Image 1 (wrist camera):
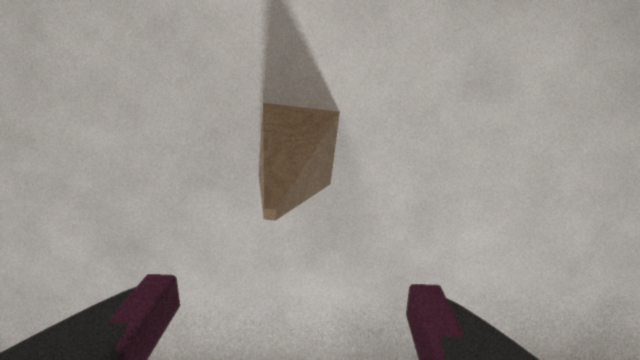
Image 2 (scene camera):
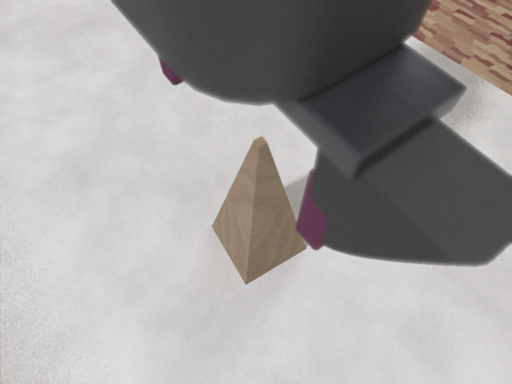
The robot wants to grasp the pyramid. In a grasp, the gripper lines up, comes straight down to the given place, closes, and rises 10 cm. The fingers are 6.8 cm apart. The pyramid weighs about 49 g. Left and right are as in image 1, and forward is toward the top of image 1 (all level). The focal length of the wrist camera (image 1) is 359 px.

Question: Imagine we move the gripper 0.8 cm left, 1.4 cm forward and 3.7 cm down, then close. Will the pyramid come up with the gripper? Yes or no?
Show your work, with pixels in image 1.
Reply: Open fingertips: [192, 201] and [368, 207]
Their height above the table: 9.0 cm
Way in: clear.
The fingers overlap it by 1.5 cm from their tips.
Width at the pads: 1.0 cm
Once gripped, the pads press on it about 10° from head-on.
Weight: about 49 g
Center of mass: [293, 156], 0.2 cm horizontally from the middle of where it's gripped
The pads can hold that.
Answer: Yes
